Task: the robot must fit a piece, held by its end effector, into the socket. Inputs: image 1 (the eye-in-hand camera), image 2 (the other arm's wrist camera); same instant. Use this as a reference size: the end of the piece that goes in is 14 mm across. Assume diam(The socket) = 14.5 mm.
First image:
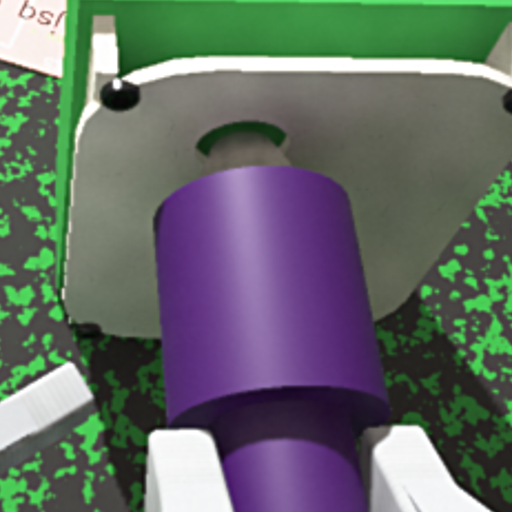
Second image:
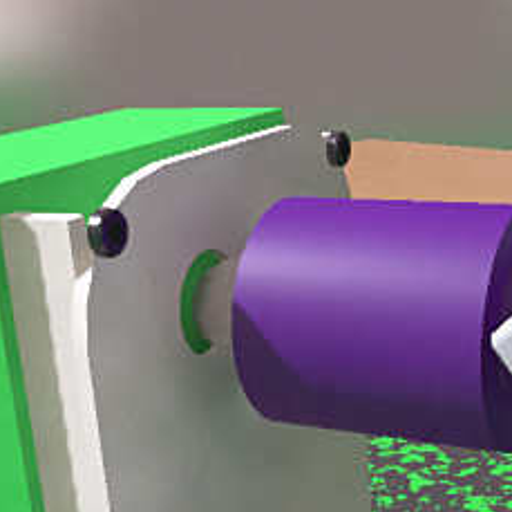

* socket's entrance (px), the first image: (241,147)
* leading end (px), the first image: (241,148)
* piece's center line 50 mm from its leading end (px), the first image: (285,479)
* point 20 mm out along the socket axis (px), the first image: (257,264)
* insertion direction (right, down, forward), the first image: [-0.04, -0.83, 0.55]
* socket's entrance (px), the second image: (210,303)
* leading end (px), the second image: (211,303)
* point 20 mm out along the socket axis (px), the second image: (345,314)
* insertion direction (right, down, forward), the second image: [-0.90, -0.08, 0.43]
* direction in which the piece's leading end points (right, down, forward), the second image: [-0.90, -0.08, 0.43]
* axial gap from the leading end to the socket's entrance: 0.2 mm
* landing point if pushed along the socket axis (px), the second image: (210,303)
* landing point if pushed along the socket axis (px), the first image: (241,147)

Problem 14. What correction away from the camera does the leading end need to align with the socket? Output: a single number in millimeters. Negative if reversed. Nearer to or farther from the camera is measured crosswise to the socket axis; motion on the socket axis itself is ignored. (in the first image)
0.0
